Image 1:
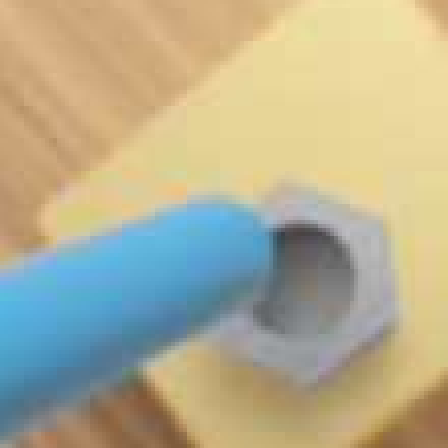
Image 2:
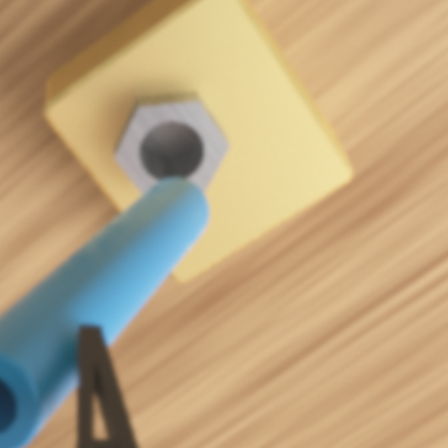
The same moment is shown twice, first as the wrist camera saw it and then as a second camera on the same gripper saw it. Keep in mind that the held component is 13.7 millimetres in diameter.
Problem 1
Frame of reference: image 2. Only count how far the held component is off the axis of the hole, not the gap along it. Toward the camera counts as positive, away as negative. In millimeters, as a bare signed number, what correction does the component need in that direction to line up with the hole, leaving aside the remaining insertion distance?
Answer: -4

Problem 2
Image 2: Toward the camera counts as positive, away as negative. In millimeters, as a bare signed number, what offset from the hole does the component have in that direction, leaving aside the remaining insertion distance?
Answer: 4

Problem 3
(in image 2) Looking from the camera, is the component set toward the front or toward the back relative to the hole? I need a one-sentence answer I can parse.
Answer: It is set toward the front.

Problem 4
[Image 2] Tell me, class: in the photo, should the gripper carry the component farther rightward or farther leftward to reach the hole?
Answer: It should carry it farther rightward.

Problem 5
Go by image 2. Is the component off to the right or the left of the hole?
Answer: It's off to the left.

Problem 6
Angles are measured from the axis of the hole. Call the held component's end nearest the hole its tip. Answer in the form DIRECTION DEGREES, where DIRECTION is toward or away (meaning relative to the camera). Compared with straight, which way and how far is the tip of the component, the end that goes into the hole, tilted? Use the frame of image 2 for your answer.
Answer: away 15

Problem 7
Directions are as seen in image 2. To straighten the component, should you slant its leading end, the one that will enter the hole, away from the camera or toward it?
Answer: toward

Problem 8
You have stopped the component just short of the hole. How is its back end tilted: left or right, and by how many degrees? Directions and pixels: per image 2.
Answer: Left, 14°

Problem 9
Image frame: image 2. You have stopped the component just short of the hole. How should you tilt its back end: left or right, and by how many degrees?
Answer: Right, 14°

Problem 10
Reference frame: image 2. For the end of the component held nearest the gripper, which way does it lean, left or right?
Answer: left
